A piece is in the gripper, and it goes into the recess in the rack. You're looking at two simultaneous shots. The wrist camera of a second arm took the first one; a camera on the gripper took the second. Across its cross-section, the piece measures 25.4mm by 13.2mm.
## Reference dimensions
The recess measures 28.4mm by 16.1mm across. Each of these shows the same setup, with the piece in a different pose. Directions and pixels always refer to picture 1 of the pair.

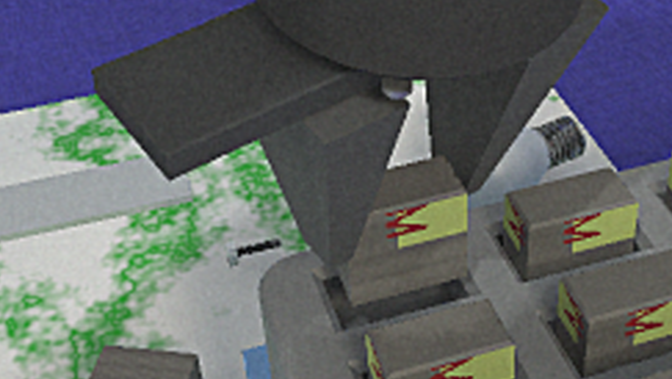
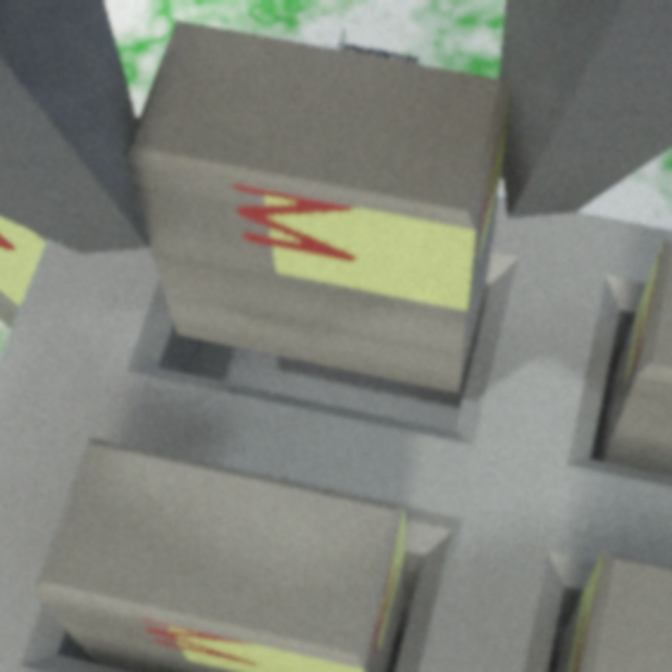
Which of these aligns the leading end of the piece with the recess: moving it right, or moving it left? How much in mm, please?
Left, 1 mm
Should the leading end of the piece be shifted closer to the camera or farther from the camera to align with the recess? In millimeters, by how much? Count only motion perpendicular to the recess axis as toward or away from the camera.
0 mm
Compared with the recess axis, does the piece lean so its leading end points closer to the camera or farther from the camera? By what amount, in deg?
0°
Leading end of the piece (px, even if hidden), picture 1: (400, 272)
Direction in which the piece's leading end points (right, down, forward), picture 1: [0.04, 0.76, 0.64]

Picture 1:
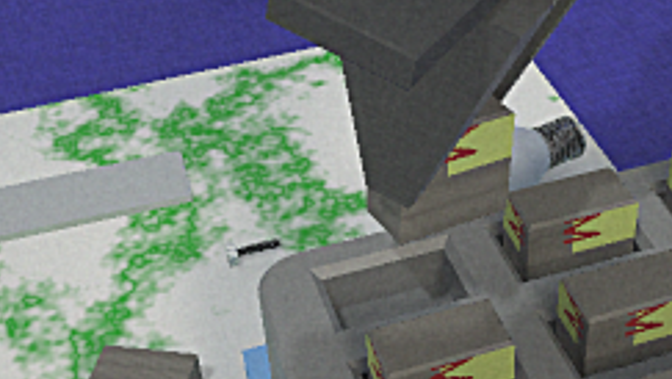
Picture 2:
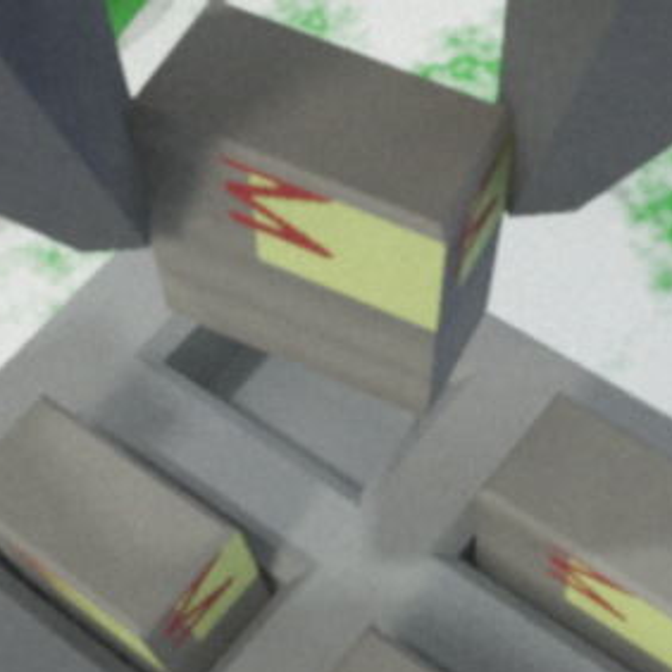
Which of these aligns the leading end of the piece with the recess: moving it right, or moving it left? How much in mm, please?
Left, 9 mm
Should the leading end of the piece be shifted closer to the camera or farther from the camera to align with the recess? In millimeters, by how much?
0 mm
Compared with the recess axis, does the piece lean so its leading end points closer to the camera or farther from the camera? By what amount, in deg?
Closer, 5°
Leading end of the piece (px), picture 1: (436, 213)
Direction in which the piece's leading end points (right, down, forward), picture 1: [-0.02, 0.82, 0.57]

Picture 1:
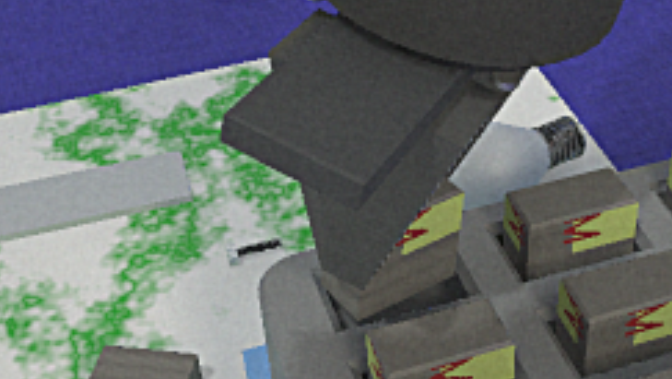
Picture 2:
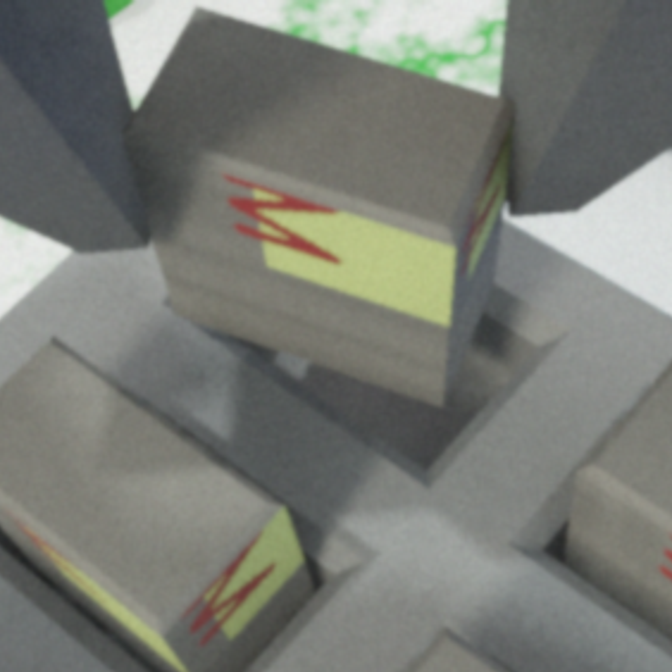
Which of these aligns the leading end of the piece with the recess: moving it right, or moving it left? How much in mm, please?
Right, 1 mm
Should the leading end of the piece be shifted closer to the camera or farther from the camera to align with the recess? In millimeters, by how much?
Farther, 2 mm
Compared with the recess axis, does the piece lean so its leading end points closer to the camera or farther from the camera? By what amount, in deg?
Closer, 1°
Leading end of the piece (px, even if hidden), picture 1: (388, 282)
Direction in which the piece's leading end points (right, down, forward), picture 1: [-0.05, 0.78, 0.62]

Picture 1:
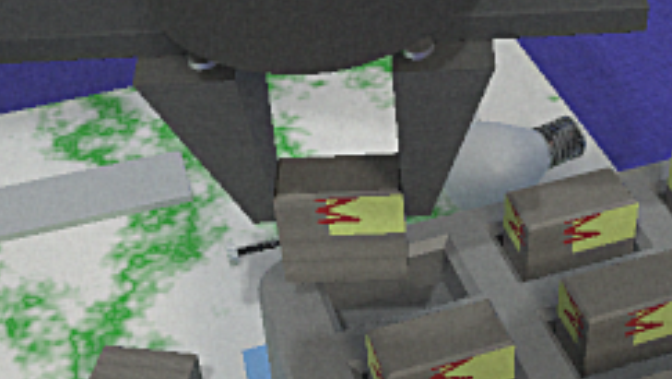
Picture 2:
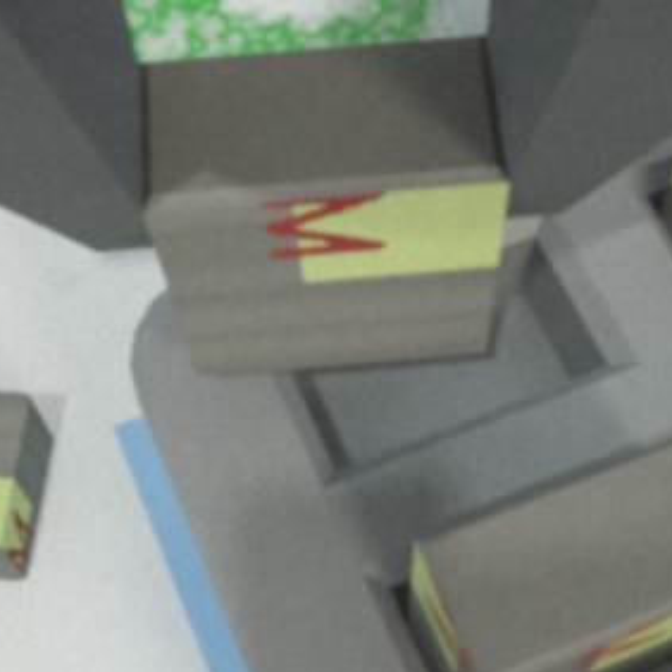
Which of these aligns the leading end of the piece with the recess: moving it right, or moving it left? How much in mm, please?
Right, 10 mm
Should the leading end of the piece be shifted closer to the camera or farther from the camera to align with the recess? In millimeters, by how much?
Closer, 1 mm
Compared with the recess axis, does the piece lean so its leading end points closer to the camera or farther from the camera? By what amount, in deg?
0°
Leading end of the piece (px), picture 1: (348, 261)
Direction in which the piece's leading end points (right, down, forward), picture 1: [0.06, 0.76, 0.64]
